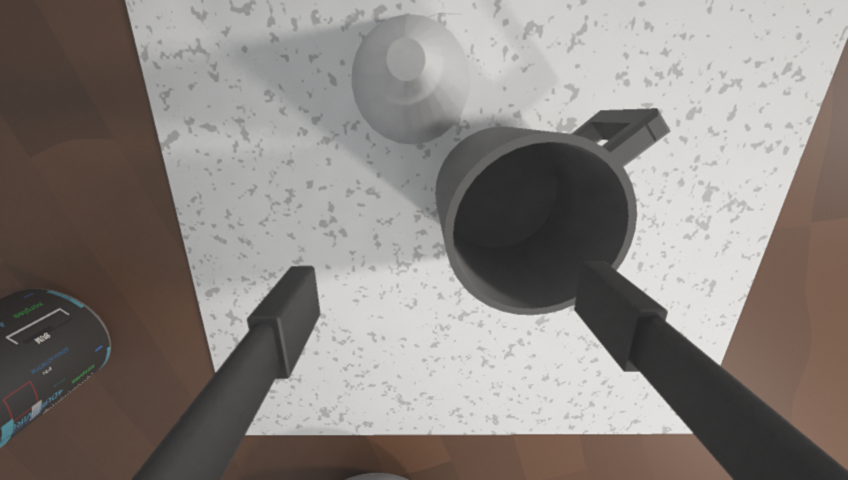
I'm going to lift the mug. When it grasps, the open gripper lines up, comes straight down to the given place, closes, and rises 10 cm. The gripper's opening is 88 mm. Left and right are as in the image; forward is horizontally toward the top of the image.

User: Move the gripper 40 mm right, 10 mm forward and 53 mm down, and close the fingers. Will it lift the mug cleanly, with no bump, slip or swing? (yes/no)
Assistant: yes

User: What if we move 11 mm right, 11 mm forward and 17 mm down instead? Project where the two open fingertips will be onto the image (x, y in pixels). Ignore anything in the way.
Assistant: (356, 243) and (589, 239)

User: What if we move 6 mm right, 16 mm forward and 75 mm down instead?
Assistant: (365, 195) and (530, 193)

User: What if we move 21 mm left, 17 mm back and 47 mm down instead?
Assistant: (305, 276) and (486, 273)

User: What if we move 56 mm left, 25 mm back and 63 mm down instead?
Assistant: (249, 276) and (414, 274)

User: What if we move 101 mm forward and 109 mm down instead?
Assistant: (354, 25) and (516, 24)

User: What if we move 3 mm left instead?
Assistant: (310, 291) and (568, 286)

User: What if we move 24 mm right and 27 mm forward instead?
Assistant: (386, 214) and (665, 210)

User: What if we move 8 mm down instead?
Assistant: (324, 280) and (567, 276)
